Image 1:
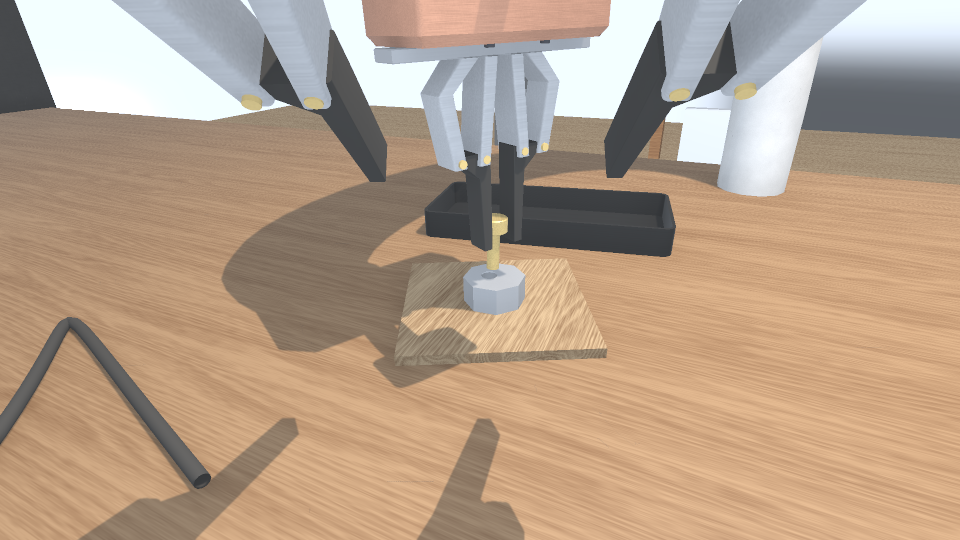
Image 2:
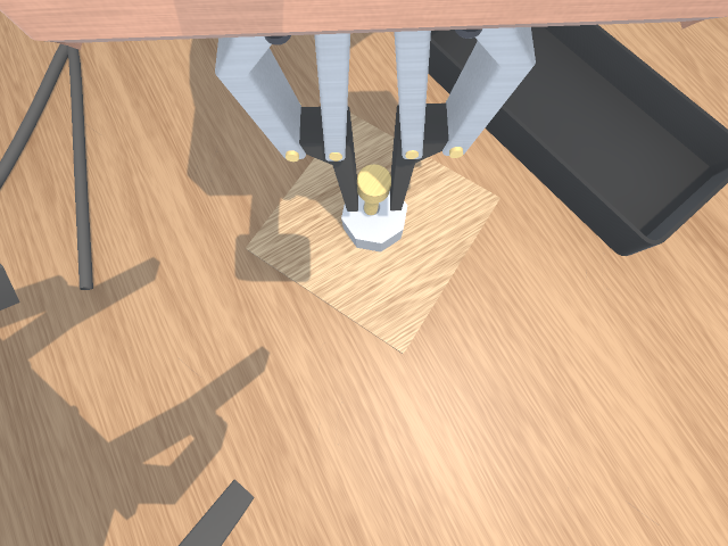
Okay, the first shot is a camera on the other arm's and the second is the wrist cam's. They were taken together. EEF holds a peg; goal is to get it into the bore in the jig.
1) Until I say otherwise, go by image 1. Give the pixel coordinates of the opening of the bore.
(489, 275)
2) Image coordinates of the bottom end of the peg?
(492, 267)
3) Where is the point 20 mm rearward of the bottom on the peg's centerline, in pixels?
(493, 237)
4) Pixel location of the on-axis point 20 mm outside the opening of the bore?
(488, 246)
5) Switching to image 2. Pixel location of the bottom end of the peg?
(370, 208)
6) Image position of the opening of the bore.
(371, 207)
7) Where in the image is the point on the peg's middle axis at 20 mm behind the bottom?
(372, 192)
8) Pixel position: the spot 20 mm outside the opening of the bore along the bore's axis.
(371, 191)
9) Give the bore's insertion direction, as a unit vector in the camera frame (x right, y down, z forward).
[0.02, 0.22, 0.98]
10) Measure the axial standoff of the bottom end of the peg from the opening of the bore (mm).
7
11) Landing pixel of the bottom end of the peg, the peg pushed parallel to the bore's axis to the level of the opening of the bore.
(370, 214)
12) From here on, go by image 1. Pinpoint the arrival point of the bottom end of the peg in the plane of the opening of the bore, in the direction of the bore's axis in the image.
(492, 277)
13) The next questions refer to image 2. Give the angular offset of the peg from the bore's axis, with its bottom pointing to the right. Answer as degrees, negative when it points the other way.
-3
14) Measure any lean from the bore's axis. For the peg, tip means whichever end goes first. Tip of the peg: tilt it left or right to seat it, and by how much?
Right by 3°
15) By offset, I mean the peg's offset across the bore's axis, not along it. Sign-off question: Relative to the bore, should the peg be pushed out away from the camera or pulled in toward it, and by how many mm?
Out away from the camera, 4 mm
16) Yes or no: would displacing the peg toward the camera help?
No
